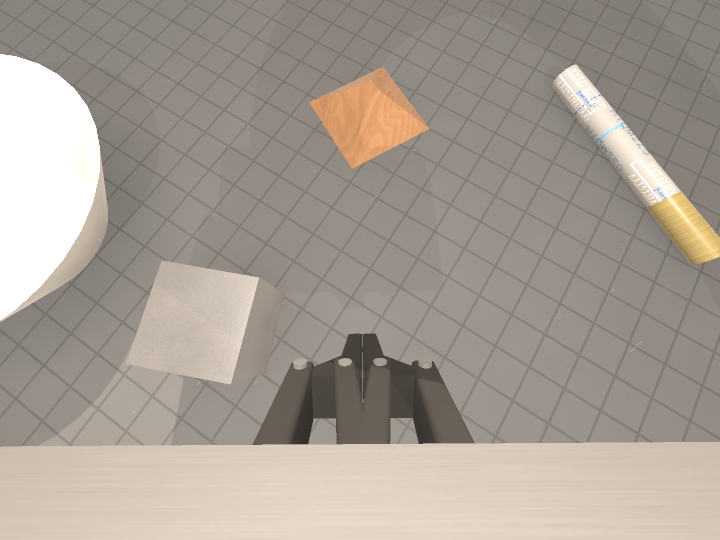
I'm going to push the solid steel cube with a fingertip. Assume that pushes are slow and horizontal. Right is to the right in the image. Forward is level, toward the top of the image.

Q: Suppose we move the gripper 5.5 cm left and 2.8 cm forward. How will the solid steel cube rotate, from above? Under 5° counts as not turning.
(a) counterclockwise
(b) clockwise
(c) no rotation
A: a

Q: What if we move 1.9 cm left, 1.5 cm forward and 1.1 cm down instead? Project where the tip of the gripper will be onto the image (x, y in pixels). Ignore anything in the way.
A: (323, 318)

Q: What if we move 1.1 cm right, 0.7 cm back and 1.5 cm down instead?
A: (384, 364)

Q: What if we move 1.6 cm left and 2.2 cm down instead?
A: (331, 349)
